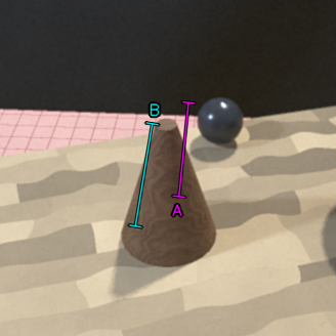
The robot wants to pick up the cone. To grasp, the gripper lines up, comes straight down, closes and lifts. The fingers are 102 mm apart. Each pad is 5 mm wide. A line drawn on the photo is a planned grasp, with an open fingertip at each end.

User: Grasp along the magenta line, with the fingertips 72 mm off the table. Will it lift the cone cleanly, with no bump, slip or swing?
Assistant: No
